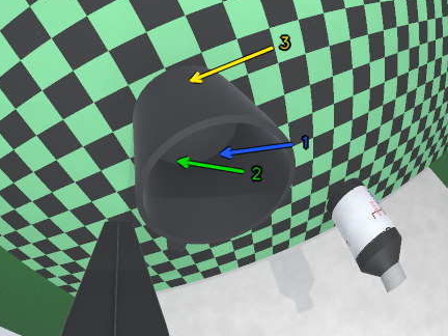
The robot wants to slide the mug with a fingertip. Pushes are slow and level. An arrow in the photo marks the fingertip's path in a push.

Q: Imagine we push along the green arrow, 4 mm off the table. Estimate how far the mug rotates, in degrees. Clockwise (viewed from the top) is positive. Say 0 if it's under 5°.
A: 35
